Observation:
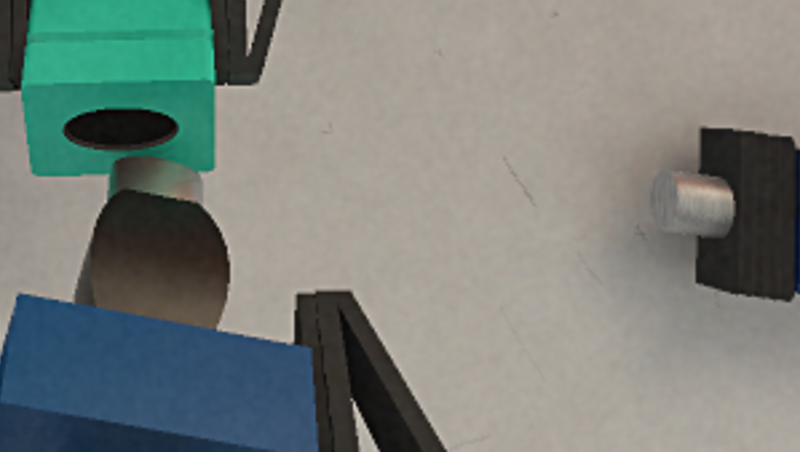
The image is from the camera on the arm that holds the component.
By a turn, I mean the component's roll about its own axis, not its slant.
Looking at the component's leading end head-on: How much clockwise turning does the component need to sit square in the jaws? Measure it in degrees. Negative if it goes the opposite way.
15
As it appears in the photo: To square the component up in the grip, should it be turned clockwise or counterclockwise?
counterclockwise
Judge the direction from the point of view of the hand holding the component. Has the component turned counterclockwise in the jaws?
no
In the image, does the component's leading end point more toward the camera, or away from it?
away
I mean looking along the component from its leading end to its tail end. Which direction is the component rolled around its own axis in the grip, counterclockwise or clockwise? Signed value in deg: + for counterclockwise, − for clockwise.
15
